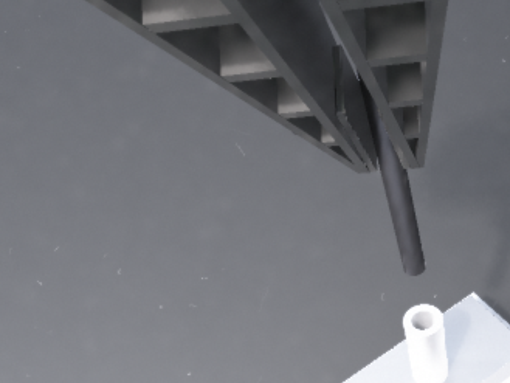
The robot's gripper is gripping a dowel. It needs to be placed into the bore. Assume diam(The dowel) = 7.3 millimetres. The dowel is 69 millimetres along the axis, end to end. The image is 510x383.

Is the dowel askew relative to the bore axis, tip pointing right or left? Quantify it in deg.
3° right
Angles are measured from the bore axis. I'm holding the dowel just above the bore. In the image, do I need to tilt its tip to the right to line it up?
No
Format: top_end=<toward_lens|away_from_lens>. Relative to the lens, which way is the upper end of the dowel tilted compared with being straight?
top_end=away_from_lens
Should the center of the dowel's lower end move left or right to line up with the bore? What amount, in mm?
0.2 mm right
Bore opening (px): (422, 320)
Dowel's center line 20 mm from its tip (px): (404, 219)
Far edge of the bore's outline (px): (421, 310)
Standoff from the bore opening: 28.6 mm
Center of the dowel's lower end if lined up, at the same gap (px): (414, 265)
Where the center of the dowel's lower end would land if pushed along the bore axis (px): (422, 322)
